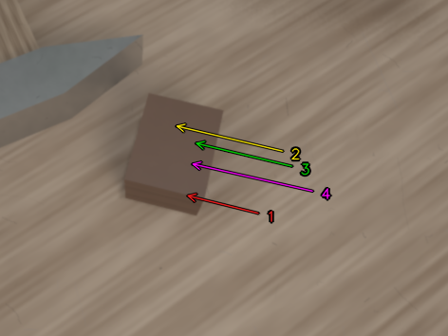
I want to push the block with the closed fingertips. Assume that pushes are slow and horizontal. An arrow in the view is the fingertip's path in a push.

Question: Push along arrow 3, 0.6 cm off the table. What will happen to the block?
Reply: It slides, and turns counterclockwise by about 25° (seen from above).

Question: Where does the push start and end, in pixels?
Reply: From (291, 166) to (196, 143)
